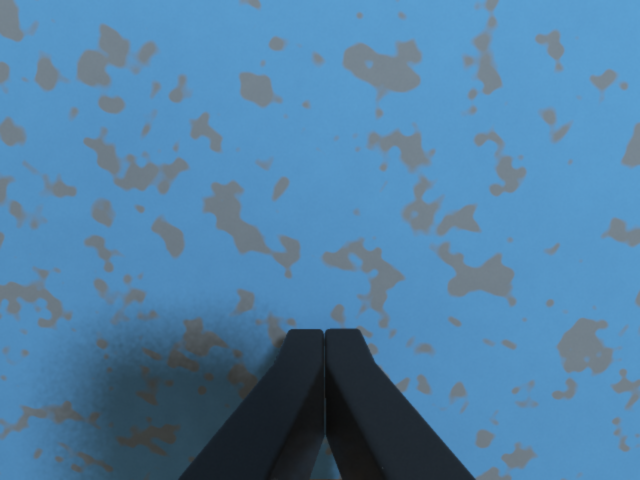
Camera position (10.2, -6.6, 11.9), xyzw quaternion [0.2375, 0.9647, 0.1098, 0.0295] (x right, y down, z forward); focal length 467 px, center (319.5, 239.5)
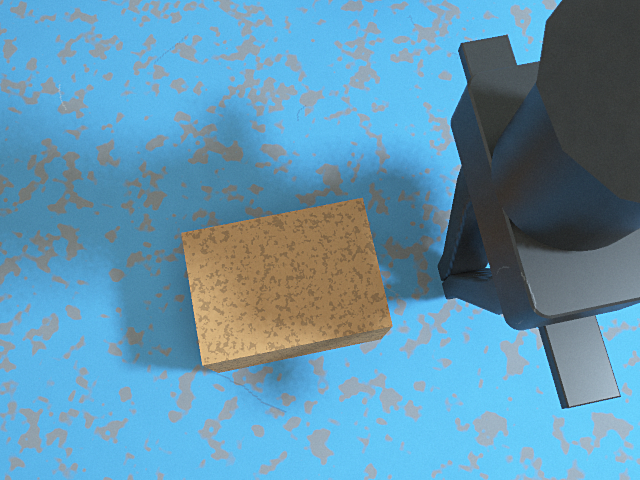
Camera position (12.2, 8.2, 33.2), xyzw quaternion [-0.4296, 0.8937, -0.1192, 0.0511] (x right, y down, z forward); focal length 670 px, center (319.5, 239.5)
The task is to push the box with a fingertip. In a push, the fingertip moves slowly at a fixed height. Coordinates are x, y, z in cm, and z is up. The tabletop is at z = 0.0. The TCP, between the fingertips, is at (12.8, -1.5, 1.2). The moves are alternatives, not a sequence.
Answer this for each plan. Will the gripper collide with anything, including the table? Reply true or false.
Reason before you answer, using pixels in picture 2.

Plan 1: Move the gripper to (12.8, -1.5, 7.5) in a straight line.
Path of the gripper's tip: (460, 278) to (494, 246)
Height above the table: 1.2 cm to 7.5 cm
Nothing is in the way.
Answer: false

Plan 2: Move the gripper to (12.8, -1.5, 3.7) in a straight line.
Path of the gripper's tip: (460, 278) to (472, 266)
Height above the table: 1.2 cm to 3.7 cm
Nothing is in the way.
Answer: false
